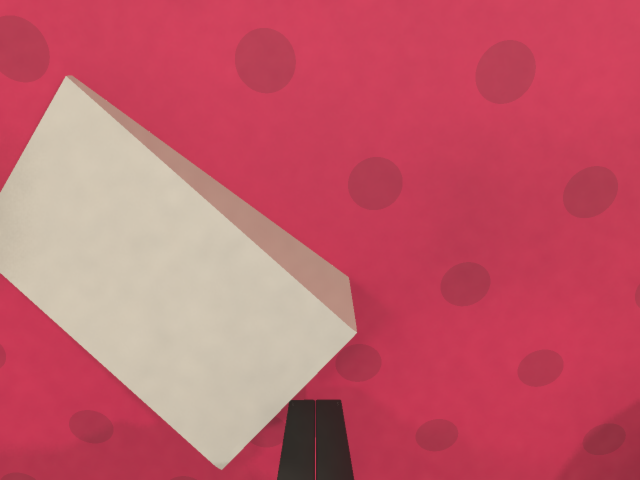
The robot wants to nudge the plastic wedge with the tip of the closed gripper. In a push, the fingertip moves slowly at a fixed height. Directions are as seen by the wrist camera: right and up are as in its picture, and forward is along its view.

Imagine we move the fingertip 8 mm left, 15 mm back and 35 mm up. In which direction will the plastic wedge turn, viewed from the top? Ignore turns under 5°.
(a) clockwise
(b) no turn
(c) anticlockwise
c

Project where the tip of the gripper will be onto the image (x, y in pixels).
(285, 308)
